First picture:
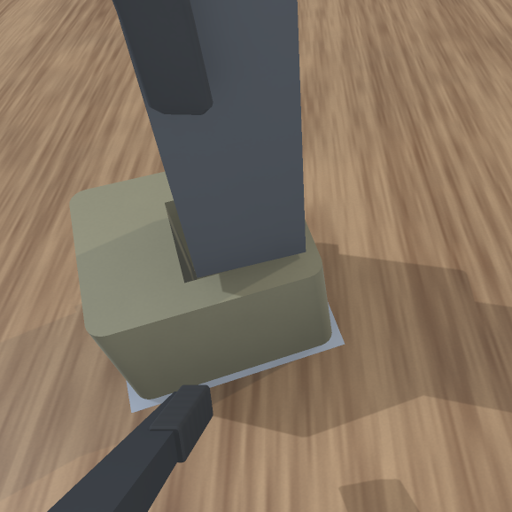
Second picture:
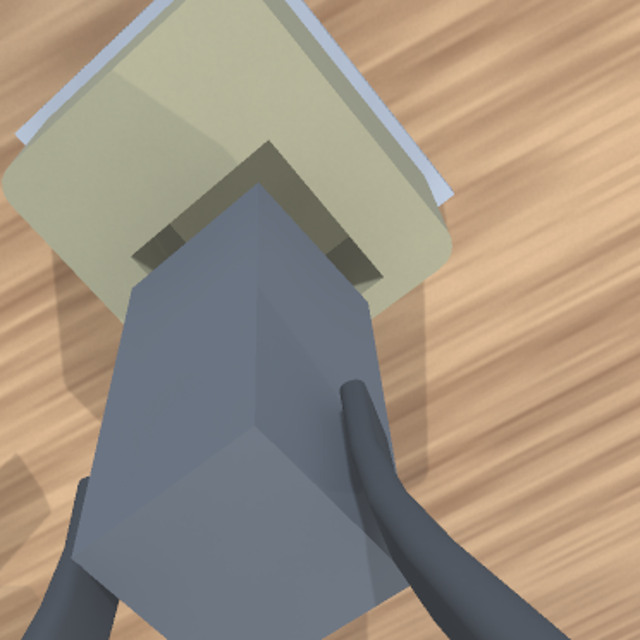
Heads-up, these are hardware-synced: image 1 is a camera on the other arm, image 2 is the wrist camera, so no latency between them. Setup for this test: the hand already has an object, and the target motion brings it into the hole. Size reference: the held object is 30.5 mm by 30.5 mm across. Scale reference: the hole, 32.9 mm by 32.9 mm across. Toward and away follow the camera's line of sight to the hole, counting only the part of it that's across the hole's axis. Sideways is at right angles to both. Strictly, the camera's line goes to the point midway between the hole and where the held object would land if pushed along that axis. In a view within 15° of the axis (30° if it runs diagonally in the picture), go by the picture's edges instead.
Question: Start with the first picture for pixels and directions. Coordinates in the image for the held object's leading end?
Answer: (239, 224)
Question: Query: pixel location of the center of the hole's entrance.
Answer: (230, 226)
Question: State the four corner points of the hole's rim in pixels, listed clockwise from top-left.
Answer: (164, 202), (270, 177), (299, 251), (184, 283)
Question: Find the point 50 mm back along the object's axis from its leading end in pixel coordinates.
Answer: (212, 72)
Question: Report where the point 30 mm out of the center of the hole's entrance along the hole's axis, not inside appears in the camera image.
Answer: (204, 146)
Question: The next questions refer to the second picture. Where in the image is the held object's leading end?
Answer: (249, 295)
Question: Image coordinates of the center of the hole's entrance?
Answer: (256, 266)
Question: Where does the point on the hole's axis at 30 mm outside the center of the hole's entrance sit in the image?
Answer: (253, 328)
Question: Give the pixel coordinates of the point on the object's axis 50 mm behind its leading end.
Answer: (245, 445)
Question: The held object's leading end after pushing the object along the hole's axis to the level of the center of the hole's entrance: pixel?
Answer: (250, 288)
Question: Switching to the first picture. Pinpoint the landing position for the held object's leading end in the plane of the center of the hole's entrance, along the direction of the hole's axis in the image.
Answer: (241, 232)
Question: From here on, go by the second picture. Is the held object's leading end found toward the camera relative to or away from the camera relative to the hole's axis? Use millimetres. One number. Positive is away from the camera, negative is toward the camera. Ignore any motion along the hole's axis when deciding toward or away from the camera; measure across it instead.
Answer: 4.4
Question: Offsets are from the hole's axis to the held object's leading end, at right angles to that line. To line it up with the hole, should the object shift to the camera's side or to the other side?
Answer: the camera's side
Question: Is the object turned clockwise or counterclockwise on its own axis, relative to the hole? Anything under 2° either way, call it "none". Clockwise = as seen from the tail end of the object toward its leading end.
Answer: none
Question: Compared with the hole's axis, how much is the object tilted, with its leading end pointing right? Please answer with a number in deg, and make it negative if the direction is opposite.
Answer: -0.9
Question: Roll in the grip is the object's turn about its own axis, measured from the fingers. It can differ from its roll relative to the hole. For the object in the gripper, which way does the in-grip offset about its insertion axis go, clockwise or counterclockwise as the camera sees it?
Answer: counterclockwise
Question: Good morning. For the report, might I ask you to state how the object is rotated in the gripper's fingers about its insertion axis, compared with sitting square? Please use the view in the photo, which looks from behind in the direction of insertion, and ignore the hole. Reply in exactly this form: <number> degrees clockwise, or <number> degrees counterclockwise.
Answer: 18.9 degrees counterclockwise
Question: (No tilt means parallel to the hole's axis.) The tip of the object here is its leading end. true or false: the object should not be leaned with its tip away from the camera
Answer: false
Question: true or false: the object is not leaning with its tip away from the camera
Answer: true
